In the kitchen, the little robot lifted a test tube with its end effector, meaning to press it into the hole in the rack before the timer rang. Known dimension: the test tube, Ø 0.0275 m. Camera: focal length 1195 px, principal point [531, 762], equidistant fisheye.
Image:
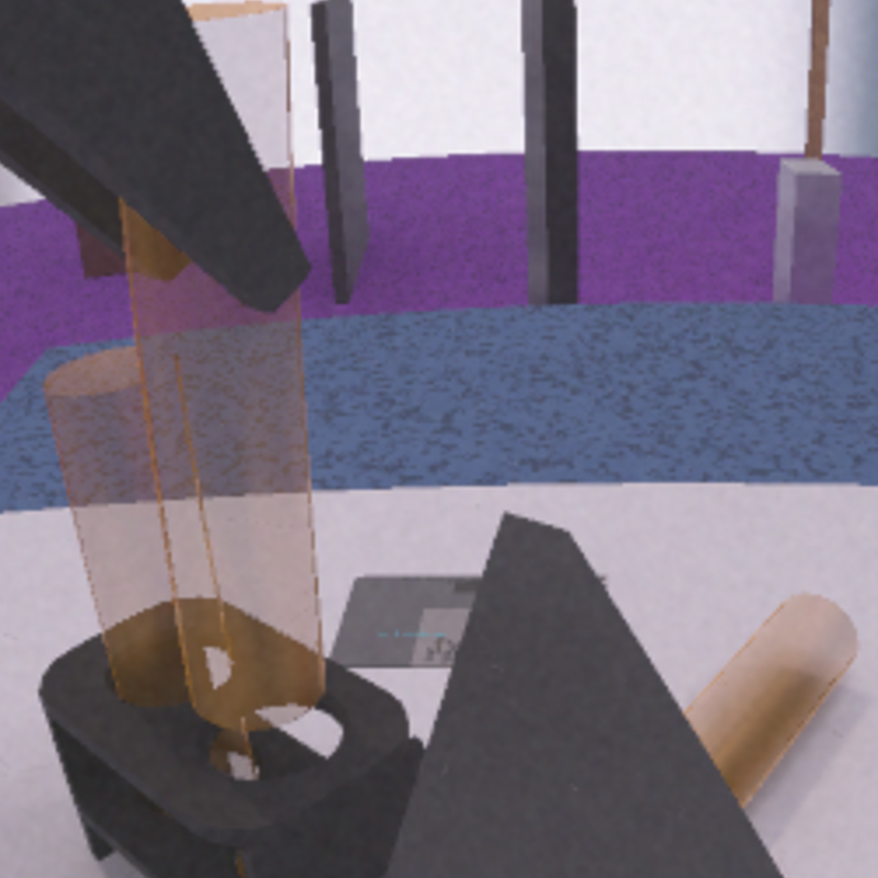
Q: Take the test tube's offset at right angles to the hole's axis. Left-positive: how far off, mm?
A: 1.4 mm

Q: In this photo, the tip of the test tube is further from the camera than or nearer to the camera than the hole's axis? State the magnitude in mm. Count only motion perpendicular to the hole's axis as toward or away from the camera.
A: 0.5 mm nearer

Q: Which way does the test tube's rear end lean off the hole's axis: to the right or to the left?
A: Right

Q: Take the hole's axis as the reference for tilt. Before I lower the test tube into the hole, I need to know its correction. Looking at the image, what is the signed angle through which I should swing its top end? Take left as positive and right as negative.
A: 3°

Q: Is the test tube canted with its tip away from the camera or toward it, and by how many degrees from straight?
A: Tip away from the camera, 4°

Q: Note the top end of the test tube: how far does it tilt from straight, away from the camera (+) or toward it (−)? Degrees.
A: -4°

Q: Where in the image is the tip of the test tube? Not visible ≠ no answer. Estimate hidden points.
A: [258, 689]

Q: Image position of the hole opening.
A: [273, 730]

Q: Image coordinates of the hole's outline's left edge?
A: [205, 743]

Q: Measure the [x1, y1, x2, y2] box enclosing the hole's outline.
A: [205, 689, 341, 774]

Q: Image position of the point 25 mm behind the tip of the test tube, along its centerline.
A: [244, 585]

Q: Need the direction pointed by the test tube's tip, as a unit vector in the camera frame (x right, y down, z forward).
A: [-0.04, 0.74, 0.67]

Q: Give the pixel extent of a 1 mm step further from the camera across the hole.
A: 2.9

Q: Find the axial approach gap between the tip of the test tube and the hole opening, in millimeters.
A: 11.0

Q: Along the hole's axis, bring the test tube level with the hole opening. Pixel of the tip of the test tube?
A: [266, 733]

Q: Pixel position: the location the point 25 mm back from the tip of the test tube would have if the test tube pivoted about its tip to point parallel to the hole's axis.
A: [238, 581]

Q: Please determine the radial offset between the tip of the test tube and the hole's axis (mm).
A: 1.5
